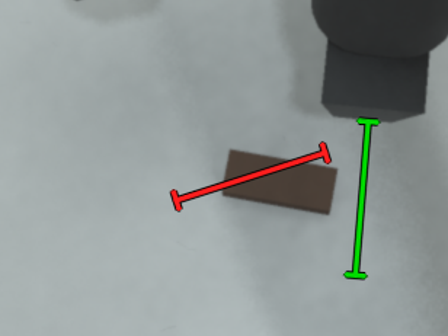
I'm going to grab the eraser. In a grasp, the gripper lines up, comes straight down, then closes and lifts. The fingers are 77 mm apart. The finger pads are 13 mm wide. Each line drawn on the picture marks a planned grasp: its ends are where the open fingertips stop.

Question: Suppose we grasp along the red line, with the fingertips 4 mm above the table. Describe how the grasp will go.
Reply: It's held firmly, and lifts cleanly.
